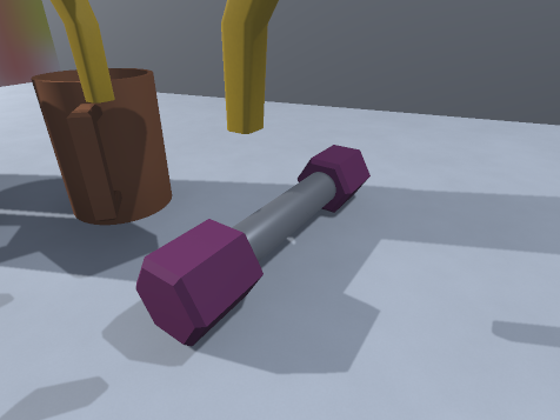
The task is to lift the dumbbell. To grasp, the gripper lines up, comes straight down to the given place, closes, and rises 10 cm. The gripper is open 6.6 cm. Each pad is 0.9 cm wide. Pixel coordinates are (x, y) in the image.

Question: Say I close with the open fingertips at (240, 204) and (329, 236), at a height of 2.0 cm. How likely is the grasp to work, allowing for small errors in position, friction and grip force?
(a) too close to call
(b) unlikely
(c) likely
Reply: a
